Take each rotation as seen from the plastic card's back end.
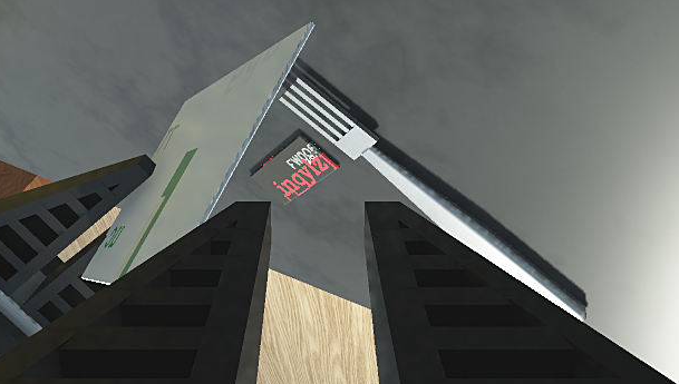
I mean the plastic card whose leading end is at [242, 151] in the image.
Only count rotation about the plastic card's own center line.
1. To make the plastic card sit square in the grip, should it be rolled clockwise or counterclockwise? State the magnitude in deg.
counterclockwise, 14.8°
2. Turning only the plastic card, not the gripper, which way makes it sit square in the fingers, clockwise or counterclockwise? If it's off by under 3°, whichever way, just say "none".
counterclockwise
